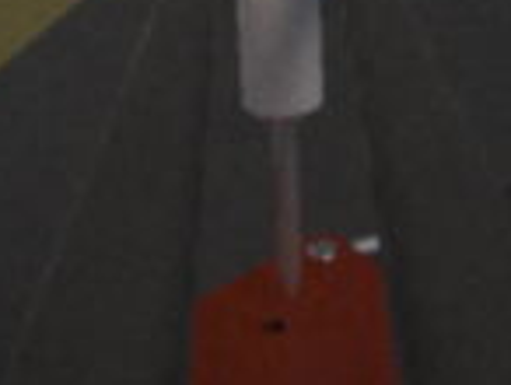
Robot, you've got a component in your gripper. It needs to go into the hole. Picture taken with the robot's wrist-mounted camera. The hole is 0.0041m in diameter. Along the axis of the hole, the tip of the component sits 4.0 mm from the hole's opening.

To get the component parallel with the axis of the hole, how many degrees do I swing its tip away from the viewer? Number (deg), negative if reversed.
13
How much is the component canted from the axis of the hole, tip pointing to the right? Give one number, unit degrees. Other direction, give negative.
-1
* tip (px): [291, 297]
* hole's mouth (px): [273, 324]
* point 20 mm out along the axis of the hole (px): [267, 246]
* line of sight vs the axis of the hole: 41 degrees
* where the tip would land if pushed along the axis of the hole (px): [292, 312]
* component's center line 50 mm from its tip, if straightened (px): [275, 67]
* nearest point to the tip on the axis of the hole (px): [272, 309]
